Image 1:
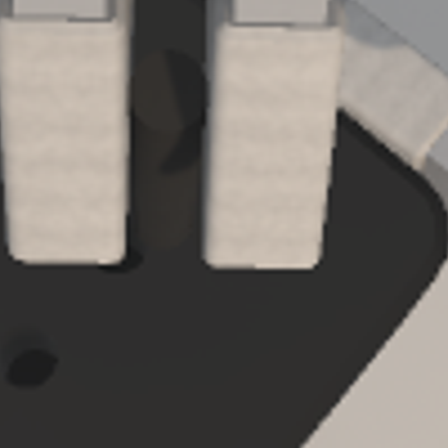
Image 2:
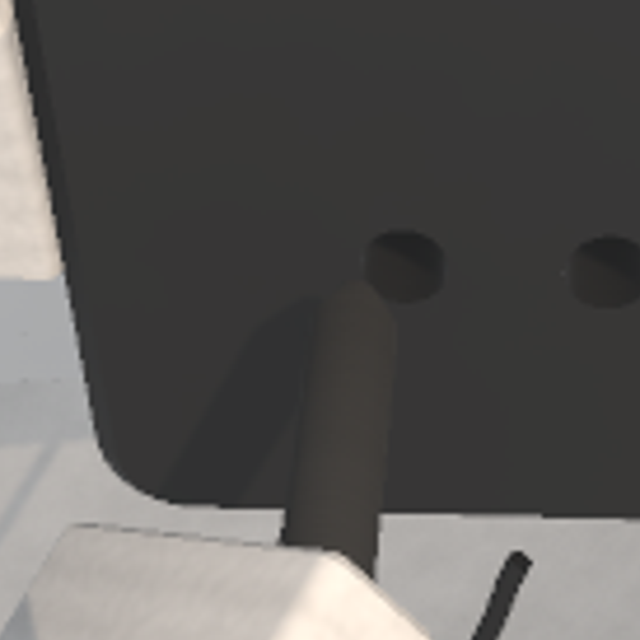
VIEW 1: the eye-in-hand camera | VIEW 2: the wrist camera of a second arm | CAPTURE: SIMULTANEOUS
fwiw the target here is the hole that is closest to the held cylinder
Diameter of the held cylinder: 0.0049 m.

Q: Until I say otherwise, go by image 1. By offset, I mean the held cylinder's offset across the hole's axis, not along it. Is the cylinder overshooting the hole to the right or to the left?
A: right
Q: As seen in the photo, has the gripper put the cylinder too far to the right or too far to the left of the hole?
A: It has put it too far to the right.
